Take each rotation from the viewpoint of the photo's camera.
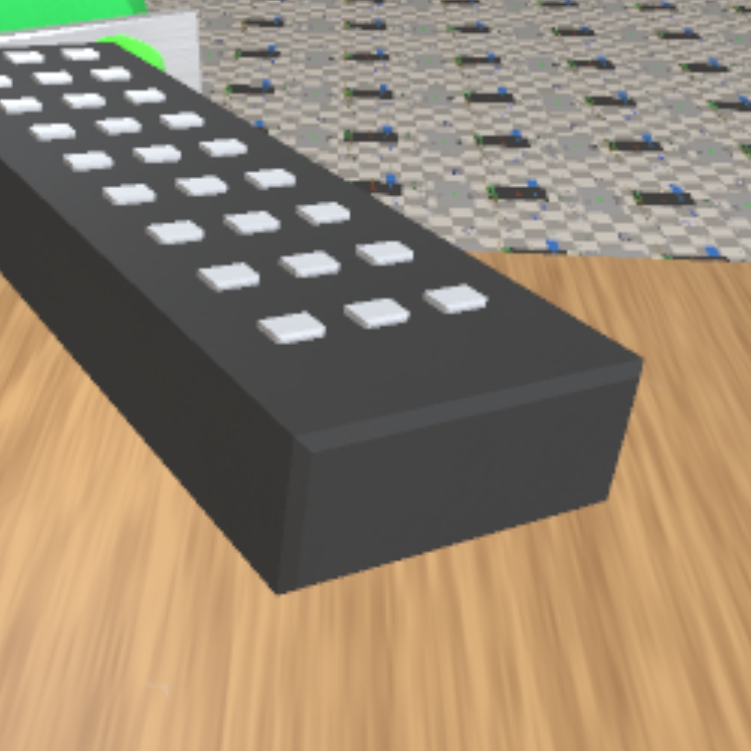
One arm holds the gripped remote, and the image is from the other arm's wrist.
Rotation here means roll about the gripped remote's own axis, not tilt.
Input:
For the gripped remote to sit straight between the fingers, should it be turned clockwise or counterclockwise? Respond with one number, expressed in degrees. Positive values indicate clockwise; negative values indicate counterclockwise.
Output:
-5
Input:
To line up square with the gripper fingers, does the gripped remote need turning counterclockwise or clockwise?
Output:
Counterclockwise
